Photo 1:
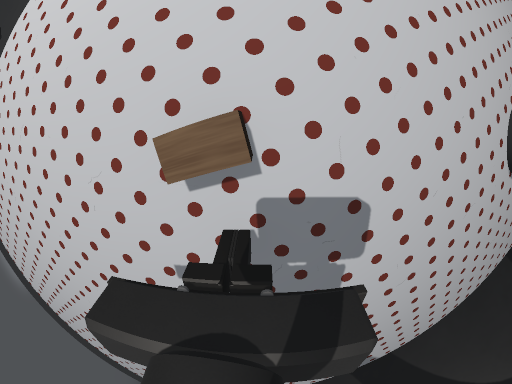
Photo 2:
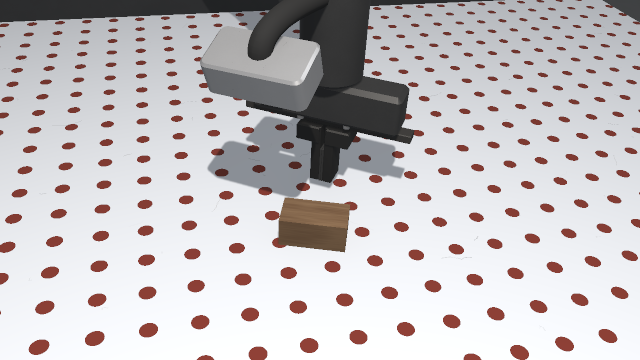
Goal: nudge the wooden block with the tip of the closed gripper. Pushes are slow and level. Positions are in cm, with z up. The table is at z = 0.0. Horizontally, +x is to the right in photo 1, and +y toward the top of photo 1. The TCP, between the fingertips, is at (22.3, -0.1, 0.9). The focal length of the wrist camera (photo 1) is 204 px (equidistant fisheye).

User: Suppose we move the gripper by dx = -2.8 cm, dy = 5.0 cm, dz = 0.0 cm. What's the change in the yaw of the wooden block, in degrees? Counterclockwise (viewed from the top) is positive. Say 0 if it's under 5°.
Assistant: -32

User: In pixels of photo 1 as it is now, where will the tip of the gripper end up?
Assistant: (184, 163)

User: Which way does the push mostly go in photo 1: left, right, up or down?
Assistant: up

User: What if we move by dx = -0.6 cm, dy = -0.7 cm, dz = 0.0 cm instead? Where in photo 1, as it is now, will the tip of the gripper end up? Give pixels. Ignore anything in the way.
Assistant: (229, 251)

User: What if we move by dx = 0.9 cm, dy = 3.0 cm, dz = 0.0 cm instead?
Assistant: (251, 197)

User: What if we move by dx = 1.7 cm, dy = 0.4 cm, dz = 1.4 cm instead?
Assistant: (266, 250)
